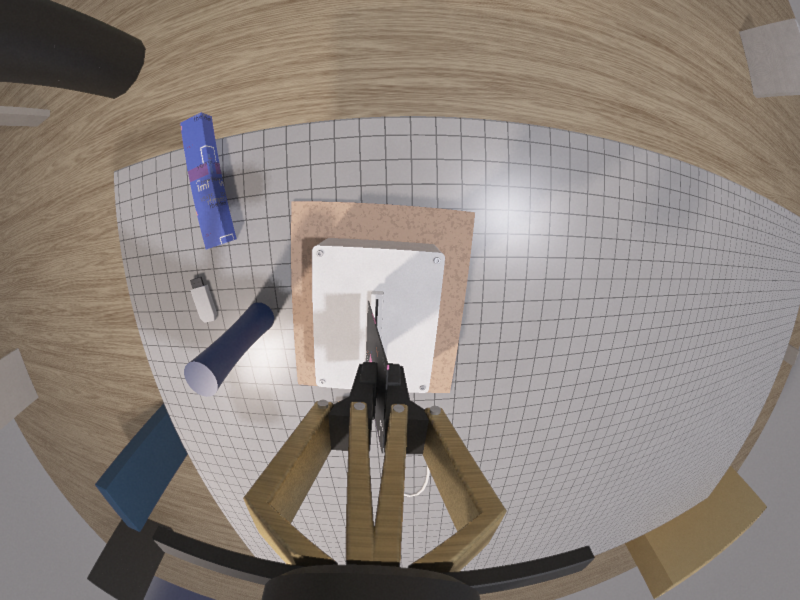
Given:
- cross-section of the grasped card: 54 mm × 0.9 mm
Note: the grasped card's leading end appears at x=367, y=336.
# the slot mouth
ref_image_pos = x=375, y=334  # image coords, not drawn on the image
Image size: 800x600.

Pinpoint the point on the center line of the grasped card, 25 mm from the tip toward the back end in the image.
x=370, y=353
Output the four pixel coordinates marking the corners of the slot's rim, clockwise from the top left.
x=375, y=299, x=378, y=299, x=375, y=367, x=372, y=367
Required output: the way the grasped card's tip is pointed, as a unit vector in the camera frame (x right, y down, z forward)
[-0.19, -0.32, 0.93]
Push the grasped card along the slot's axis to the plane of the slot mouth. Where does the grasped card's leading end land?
x=367, y=332
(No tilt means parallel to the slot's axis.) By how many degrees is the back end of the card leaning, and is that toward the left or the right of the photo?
9°, toward the right.
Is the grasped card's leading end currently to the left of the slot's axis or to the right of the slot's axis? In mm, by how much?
5.8 mm left
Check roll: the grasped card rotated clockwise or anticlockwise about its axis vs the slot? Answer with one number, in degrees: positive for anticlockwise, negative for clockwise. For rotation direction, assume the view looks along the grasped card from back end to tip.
0
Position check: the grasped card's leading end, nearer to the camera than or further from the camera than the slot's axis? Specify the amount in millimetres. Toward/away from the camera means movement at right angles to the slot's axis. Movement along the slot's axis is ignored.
1.1 mm nearer
